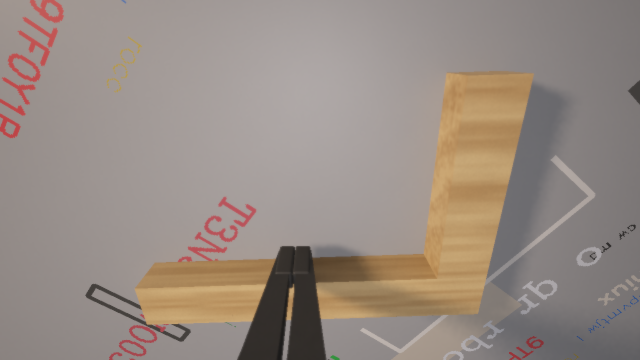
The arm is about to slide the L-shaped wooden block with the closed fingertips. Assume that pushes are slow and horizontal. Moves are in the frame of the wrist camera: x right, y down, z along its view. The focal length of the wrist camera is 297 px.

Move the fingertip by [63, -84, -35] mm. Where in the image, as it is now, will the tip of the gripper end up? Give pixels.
[490, 10]

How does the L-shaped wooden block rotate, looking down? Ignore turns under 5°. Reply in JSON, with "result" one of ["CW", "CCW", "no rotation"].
{"result": "no rotation"}
